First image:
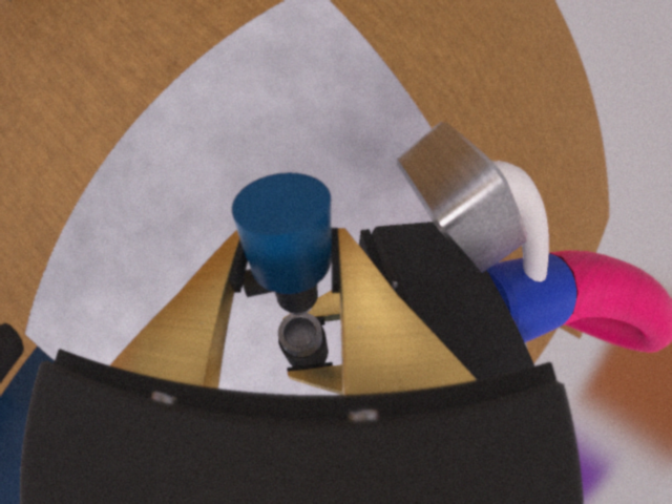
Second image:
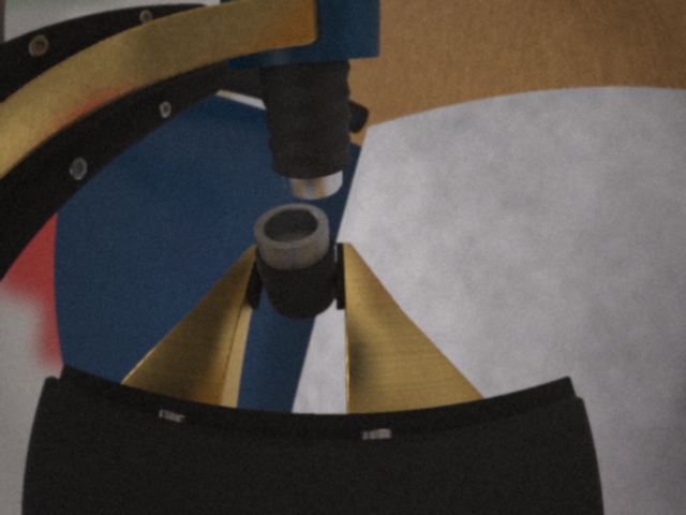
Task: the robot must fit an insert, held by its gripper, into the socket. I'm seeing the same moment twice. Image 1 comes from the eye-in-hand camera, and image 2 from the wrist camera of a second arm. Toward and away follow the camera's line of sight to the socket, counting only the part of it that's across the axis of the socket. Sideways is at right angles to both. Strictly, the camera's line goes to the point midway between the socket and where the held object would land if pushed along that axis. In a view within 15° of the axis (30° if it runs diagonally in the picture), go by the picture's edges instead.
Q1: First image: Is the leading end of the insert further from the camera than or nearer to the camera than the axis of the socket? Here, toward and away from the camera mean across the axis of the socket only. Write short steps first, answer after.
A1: The first image: tip at (298, 302), socket at (299, 331)
The second image: tip at (313, 184), socket at (290, 223)
Let g be the gap along the axis, d the offset away from the first image's camera, and s the offset to the right in the first image
s ≈ 3.3 mm
In the first image it looks 10.5 mm out along the axis: 0.44 g + 0.9 d - 0.03 s = 10.5
In the second image it looks 7.4 mm out along the axis: 0.82 g - 0.03 d - 0.57 s = 7.4
Solving: g = 11.5 mm, d = 6.1 mm
=> further
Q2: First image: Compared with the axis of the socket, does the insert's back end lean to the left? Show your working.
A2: Tip at (298, 302)
30 mm back along its center line: (289, 251)
If it were straight, that would be at (284, 251)
The difference has a component of 4.4 px to the right
At about 3.31 px/mm, that's 4.4 / 3.31 = 1.3 mm
Its back end leans asin(1.3 / 30) = 2° that way, so its tip points to the left
=> no
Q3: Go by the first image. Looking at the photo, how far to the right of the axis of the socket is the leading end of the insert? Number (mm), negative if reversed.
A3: 3.3
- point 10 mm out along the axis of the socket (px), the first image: (295, 320)
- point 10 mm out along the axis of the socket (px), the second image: (284, 187)
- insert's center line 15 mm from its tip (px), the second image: (307, 115)
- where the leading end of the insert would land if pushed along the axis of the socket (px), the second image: (317, 228)
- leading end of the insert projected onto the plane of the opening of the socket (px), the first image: (302, 316)
